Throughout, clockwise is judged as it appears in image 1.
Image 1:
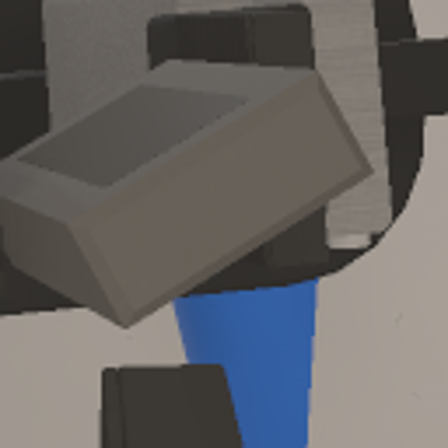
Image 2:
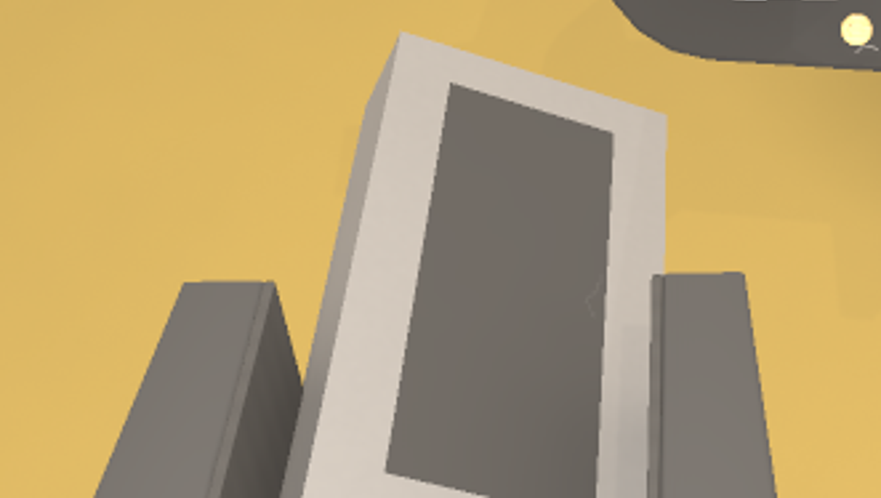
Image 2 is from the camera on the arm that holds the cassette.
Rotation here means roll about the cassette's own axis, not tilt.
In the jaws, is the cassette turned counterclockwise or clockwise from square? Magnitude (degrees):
25 deg counterclockwise

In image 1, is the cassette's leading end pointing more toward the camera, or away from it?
toward

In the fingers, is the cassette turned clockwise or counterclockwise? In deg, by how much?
25 deg counterclockwise
